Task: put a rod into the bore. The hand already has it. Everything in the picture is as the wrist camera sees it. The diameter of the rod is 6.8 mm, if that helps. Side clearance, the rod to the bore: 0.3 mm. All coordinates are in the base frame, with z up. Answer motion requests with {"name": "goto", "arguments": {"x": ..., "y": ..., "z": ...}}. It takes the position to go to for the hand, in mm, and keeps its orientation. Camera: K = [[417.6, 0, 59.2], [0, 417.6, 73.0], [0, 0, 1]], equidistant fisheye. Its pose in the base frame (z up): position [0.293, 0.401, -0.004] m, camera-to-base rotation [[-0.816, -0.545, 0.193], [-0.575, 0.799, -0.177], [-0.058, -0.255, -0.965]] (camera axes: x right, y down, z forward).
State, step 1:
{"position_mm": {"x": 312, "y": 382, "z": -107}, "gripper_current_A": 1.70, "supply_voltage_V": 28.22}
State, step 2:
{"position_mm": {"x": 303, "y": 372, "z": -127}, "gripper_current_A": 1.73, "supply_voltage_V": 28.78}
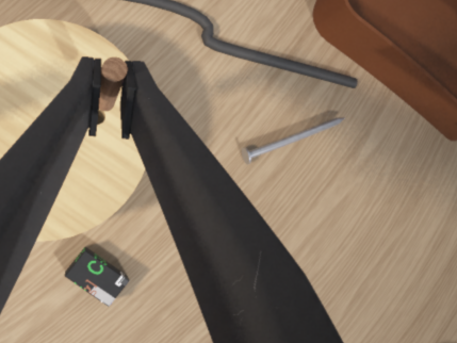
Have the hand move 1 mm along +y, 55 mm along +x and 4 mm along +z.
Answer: {"name": "goto", "arguments": {"x": 358, "y": 373, "z": -123}}
